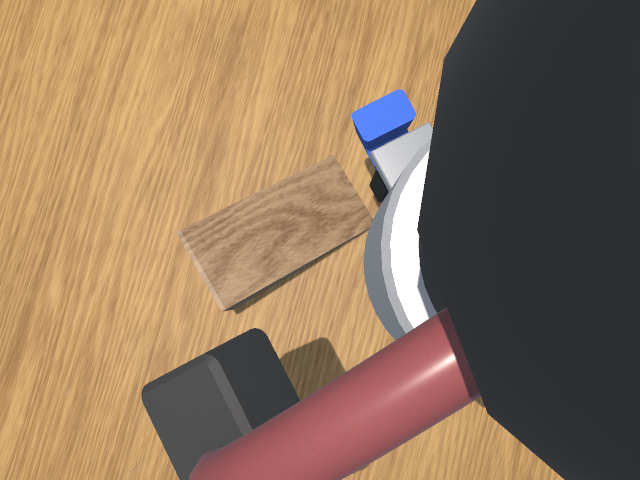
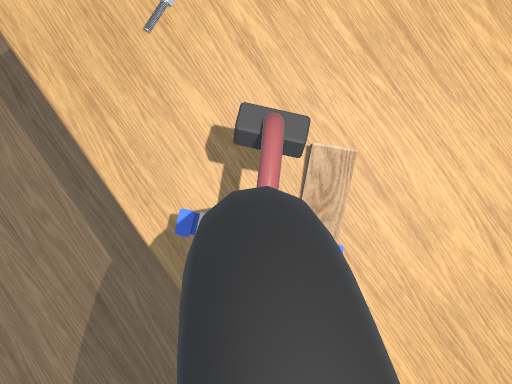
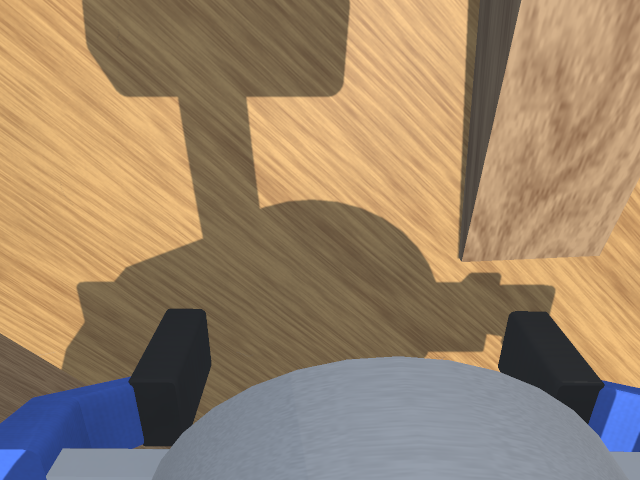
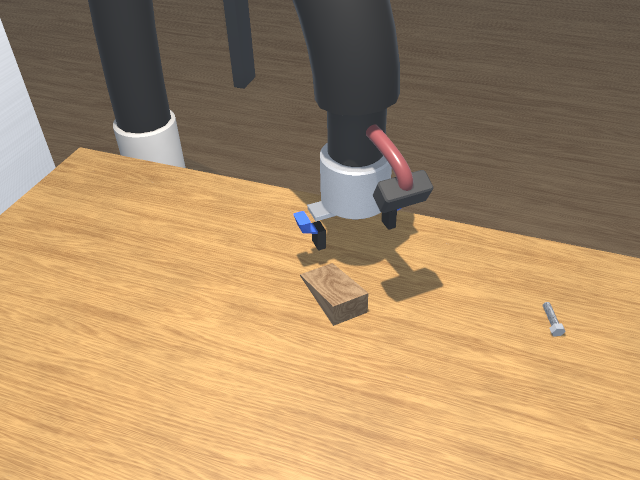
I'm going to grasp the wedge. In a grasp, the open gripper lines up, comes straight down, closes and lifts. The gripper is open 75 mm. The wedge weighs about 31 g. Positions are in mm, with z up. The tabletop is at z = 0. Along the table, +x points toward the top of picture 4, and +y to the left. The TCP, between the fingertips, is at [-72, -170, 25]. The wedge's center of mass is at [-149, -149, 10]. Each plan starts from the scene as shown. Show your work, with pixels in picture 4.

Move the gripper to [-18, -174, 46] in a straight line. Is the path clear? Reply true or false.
Path of the gripper's tip: [354, 234] to [356, 189]
Height above the table: 25 mm to 46 mm
Nothing is in the way.
Answer: true

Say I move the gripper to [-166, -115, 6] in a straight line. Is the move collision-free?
Path of the gripper's tip: [354, 234] to [304, 309]
Height above the table: 25 mm to 6 mm
After 85 mm, a finger hits the wedge at [352, 279].
Answer: No.

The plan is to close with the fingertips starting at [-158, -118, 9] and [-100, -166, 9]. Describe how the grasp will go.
Open fingertips: [307, 301] and [352, 261]
Their height above the table: 9 mm
Way in: clear.
The fingers overlap it by 10 mm from their tips.
They meet a corner or a slope.
That's too steep for friction to hold.
Answer: It slips out of the fingers as they lift.

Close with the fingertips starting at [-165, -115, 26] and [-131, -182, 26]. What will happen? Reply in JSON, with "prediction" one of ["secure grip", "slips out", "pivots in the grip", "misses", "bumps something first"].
Open fingertips: [303, 295] and [368, 270]
Their height above the table: 26 mm
Way in: clear.
Between the pads: nothing. They close 4 mm short of it.
Answer: {"prediction": "misses"}

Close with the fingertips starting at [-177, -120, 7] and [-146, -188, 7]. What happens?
Open fingertips: [309, 316] and [375, 293]
Their height above the table: 7 mm
Way in: clear.
The fingers overlap it by 20 mm from their tips.
Width at the pads: 39 mm
Once gripped, the pads press on it head-on.
Weight: about 31 g
Center of mass: [337, 294], 14 mm horizontally from the middle of where it's gripped
The pads can hold that.
Answer: It's held firmly, and lifts cleanly.

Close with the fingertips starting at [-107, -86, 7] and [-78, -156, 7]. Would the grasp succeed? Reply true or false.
Open fingertips: [279, 268] and [341, 249]
Their height above the table: 7 mm
Way in: clear.
Between the pads: nothing. They close 17 mm to the side of it.
Answer: false
